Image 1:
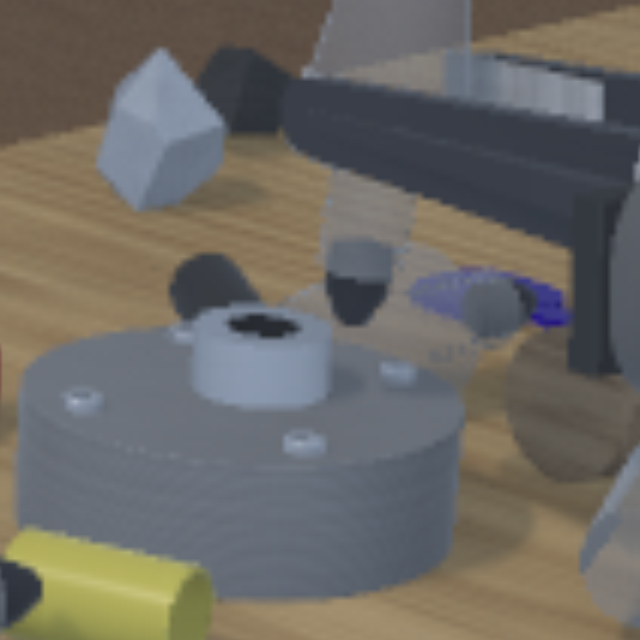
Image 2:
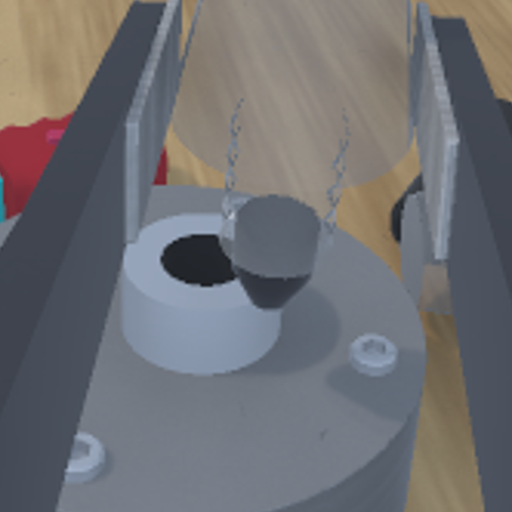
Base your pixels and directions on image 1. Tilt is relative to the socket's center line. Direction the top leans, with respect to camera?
Toward the camera.

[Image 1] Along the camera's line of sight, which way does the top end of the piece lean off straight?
Toward the camera

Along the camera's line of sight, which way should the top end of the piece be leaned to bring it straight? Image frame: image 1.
Away from the camera

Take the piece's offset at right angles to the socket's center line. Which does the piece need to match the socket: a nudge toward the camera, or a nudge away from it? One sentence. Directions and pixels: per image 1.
It needs a nudge away from the camera.

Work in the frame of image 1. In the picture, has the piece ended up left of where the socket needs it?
No

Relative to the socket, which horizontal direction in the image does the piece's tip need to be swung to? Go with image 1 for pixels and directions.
Right
